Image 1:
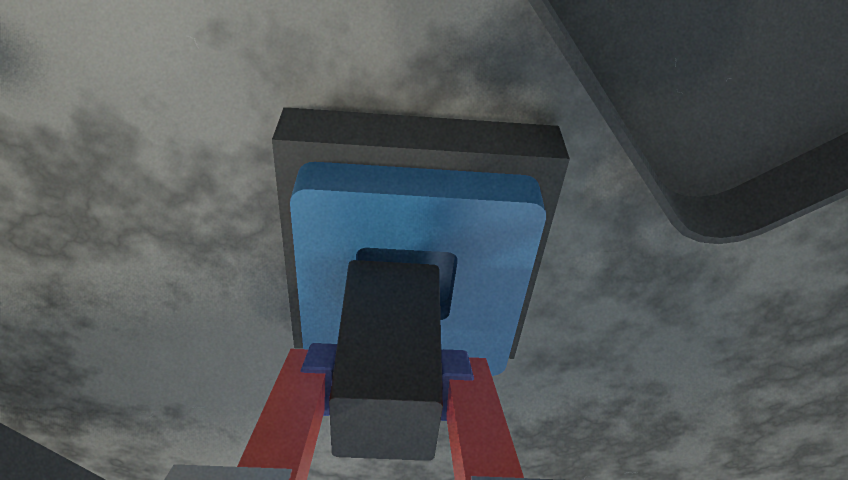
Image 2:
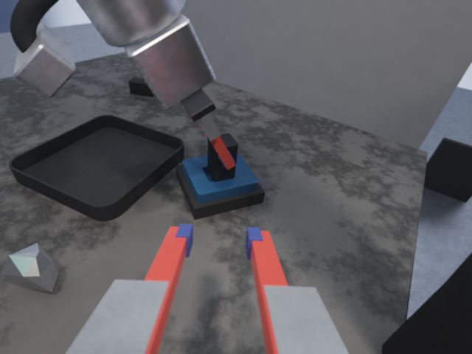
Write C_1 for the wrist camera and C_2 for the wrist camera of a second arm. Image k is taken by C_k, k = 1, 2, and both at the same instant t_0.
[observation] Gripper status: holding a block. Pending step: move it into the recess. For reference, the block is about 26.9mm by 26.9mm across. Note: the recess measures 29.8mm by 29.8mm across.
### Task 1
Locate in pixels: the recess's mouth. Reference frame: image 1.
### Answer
(404, 286)
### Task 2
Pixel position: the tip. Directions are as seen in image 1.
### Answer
(392, 293)
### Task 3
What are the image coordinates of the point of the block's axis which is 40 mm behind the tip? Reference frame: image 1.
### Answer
(386, 405)
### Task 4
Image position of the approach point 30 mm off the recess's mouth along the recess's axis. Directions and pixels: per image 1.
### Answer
(401, 366)
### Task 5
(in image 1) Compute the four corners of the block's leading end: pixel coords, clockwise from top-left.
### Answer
(348, 259), (439, 264), (432, 324), (348, 320)
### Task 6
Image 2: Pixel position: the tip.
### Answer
(220, 173)
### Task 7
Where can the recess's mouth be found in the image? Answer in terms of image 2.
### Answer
(217, 172)
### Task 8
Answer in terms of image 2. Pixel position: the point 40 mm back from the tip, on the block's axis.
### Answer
(222, 146)
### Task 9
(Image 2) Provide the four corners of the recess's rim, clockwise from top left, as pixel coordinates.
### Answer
(201, 167), (223, 163), (232, 177), (209, 182)
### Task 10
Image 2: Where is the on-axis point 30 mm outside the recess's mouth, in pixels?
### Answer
(218, 152)
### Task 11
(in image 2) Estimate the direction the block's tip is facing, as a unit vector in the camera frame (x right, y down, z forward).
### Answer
[-0.09, 0.77, 0.63]
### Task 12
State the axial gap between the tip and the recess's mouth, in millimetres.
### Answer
0.2 mm
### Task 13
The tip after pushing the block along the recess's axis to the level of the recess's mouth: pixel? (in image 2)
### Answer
(220, 173)
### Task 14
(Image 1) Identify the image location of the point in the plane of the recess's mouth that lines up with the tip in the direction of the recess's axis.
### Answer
(392, 293)
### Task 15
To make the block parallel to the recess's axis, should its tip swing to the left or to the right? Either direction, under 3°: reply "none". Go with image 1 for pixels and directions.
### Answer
none
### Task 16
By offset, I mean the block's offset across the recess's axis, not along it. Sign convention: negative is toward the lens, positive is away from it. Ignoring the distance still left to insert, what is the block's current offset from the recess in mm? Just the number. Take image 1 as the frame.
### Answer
3.5
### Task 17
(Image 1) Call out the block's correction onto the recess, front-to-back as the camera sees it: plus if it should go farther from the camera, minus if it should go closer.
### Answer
-3.5 mm
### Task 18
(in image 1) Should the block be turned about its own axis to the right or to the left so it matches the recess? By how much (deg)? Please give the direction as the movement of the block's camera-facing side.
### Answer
0°
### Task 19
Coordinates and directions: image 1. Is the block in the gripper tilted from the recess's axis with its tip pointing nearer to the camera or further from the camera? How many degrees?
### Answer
0°
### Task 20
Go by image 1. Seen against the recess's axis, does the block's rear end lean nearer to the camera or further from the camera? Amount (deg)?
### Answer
0°
